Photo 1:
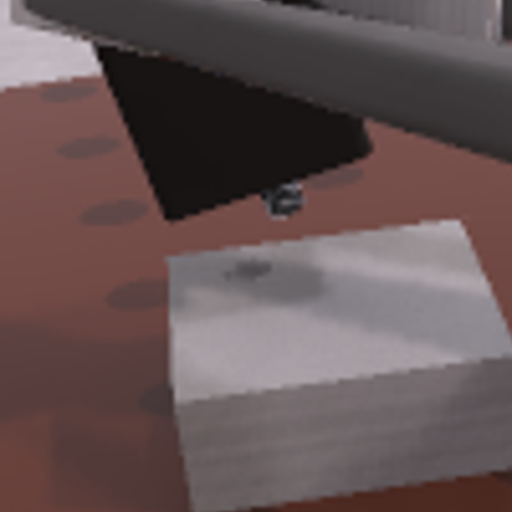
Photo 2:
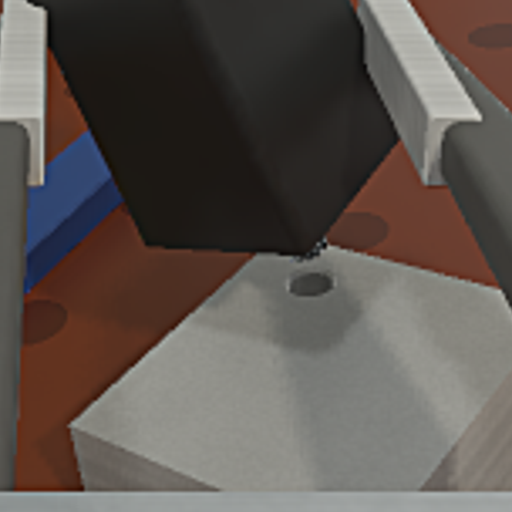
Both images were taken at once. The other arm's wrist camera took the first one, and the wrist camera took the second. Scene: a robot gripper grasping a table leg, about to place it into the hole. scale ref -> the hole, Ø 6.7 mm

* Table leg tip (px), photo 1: (286, 208)
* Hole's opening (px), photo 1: (246, 269)
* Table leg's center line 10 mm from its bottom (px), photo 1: (263, 151)
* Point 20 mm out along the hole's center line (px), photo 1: (227, 147)
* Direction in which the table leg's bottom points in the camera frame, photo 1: [0.23, 0.75, 0.62]
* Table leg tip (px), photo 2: (309, 250)
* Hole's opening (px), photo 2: (310, 281)
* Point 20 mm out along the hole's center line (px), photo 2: (291, 166)
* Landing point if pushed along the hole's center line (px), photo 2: (321, 324)
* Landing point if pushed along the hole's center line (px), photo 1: (297, 284)
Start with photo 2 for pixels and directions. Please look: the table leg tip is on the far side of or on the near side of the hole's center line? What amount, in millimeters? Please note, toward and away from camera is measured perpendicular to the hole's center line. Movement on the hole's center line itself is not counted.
11 mm to the near side
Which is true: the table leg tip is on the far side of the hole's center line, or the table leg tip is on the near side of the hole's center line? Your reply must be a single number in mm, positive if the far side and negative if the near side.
-11
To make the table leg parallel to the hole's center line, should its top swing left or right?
Right
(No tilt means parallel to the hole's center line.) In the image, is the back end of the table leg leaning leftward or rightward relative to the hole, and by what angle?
Leftward, 15°
